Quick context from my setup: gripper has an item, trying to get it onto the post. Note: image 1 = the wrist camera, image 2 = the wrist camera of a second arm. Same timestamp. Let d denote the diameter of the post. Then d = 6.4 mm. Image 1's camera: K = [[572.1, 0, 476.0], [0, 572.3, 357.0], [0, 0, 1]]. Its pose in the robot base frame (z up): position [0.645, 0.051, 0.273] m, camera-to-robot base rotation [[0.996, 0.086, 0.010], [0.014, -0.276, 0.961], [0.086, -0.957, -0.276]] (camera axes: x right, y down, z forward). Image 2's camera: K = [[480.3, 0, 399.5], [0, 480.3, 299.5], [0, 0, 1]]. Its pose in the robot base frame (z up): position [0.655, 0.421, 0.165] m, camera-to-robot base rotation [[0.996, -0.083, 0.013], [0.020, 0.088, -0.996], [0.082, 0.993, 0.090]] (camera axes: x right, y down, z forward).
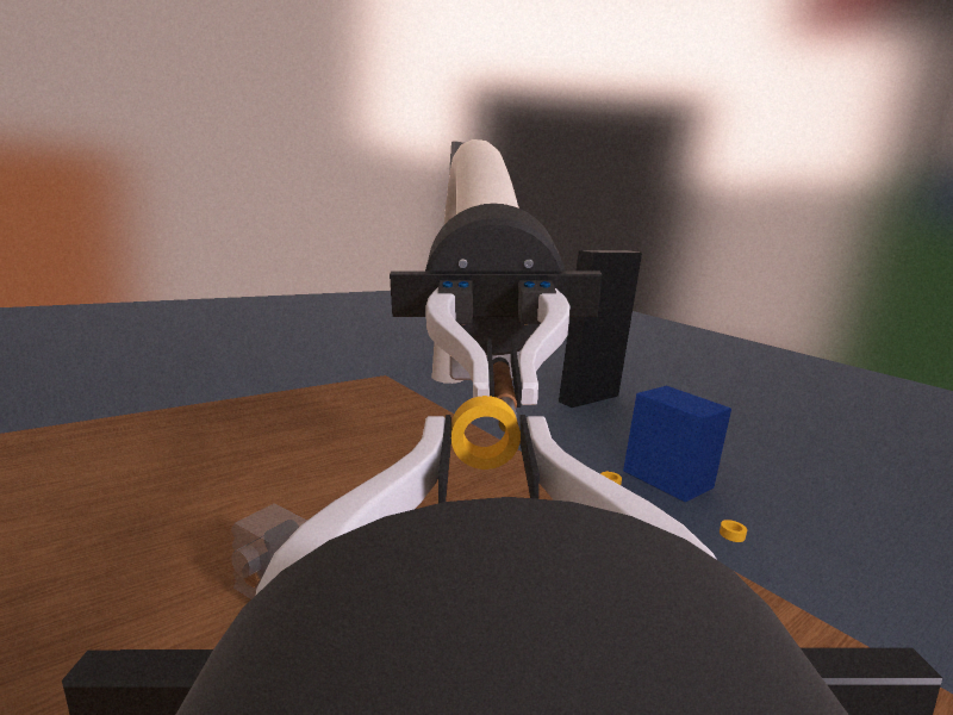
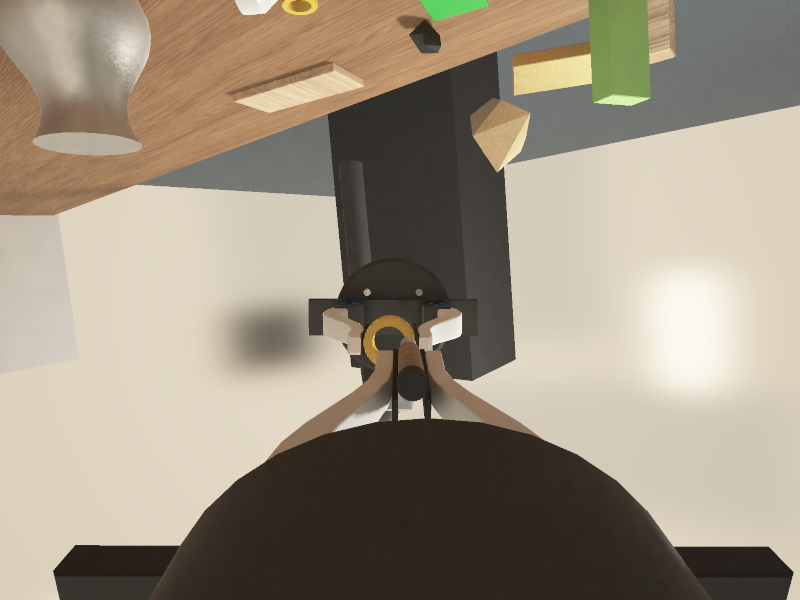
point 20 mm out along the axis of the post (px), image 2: [407, 336]
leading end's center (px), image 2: [389, 343]
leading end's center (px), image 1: [484, 426]
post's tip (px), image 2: [408, 344]
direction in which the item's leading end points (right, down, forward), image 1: [-0.04, -0.27, 0.96]
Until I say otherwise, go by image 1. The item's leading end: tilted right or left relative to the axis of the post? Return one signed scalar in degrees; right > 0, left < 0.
-2
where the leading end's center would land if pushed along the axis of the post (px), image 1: [484, 423]
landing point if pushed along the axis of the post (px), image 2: [388, 344]
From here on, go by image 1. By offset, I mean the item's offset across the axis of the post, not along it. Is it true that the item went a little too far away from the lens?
No
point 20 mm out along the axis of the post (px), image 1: [512, 449]
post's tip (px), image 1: [508, 423]
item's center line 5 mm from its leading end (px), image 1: [485, 432]
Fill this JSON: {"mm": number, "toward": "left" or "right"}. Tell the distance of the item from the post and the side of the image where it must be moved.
{"mm": 8, "toward": "right"}
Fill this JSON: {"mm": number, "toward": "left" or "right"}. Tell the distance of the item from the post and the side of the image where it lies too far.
{"mm": 8, "toward": "left"}
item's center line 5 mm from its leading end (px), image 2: [389, 341]
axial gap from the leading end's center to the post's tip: 3 mm
